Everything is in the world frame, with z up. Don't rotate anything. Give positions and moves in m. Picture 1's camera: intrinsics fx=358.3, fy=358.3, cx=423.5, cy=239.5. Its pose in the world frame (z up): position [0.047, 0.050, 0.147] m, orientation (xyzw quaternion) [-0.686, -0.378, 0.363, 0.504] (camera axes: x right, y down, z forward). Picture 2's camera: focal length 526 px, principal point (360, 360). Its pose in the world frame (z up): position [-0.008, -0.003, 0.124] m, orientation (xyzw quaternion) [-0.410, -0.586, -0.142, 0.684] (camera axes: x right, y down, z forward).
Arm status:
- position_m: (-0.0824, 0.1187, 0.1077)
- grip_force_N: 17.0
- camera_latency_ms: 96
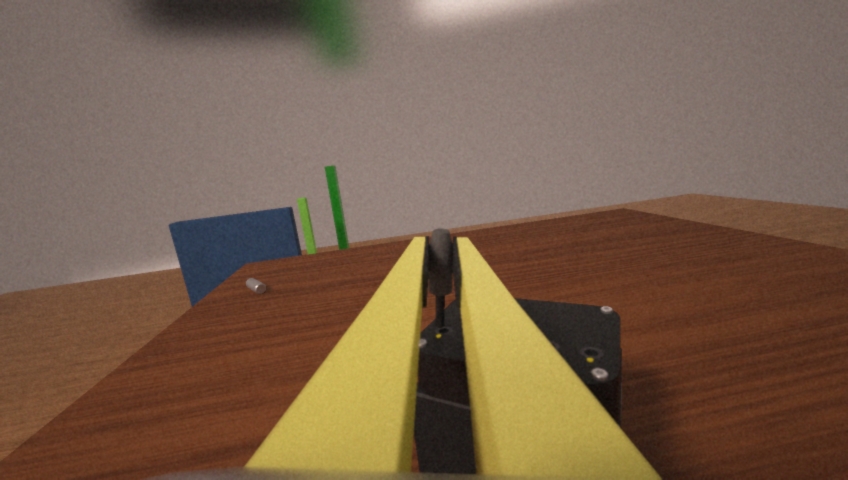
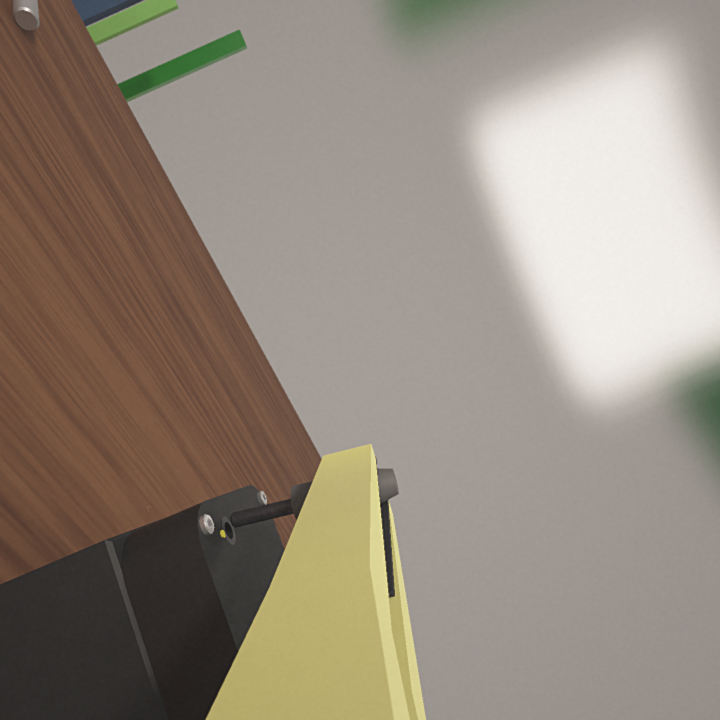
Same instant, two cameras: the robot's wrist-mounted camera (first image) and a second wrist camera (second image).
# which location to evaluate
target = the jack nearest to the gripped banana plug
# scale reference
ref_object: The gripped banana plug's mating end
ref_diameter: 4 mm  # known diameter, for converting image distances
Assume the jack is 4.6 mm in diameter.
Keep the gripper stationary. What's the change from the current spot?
(0.0000, 0.0000, 0.0000)
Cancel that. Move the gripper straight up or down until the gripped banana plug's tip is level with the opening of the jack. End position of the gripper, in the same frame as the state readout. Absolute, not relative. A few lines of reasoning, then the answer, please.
Now at (-0.0824, 0.1187, 0.1077)
Move by (0.0000, 0.0000, -0.0017)
x: -0.0824 + 0.0000 = -0.0824
y: 0.1187 + 0.0000 = 0.1187
z: 0.1077 - 0.0017 = 0.1060
So: (-0.0824, 0.1187, 0.1060)
